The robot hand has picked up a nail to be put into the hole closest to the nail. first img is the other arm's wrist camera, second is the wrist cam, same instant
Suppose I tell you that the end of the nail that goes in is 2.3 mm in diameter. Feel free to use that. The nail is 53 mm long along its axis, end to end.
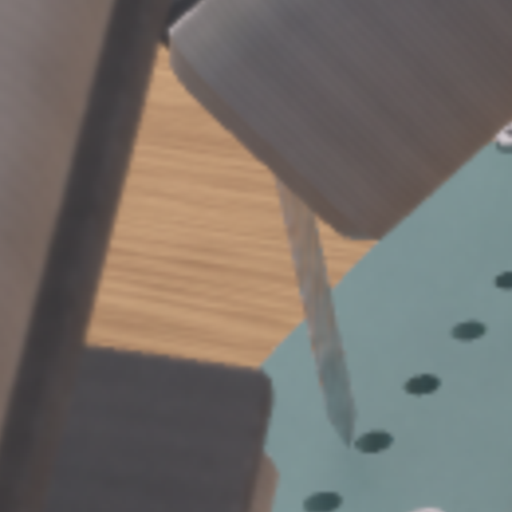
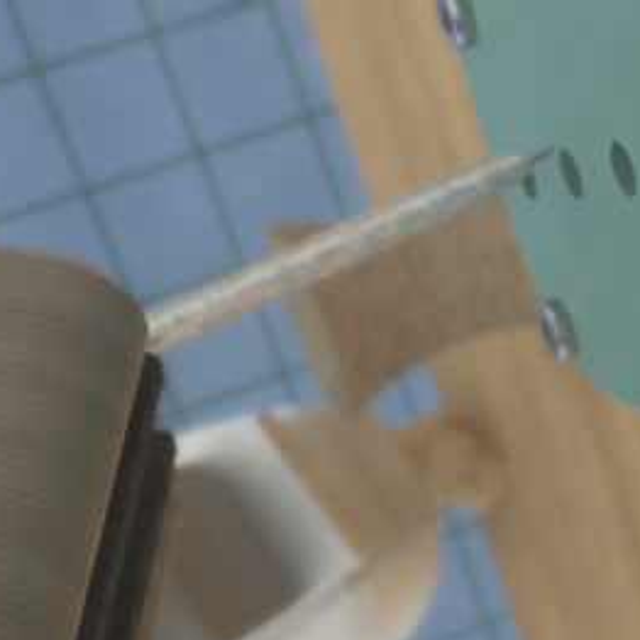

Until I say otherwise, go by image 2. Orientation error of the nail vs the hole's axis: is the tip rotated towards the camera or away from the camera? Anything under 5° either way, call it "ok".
towards
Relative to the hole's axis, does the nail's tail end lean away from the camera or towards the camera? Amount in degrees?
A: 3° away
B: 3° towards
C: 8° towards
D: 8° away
D
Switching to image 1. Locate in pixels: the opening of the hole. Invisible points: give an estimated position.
(374, 442)
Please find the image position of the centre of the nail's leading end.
(348, 446)
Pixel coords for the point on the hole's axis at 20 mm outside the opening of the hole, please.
(326, 221)
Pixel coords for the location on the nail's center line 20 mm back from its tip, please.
(306, 249)
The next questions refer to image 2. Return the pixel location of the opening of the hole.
(570, 173)
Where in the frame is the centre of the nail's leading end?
(552, 148)
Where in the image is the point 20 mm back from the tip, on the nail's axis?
(239, 293)
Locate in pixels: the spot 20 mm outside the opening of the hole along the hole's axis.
(244, 289)
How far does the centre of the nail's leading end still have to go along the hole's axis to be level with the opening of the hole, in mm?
0.2 mm
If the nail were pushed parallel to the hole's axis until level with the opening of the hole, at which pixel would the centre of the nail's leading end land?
(555, 147)
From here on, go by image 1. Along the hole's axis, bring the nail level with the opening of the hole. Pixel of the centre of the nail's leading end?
(349, 448)
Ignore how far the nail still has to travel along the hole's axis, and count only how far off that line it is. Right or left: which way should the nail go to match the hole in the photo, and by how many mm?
Right, 2.0 mm
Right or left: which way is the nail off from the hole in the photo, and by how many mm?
Left, 2.0 mm
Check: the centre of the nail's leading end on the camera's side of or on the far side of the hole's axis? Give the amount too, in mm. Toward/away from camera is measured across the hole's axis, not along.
camera's side, 0.1 mm
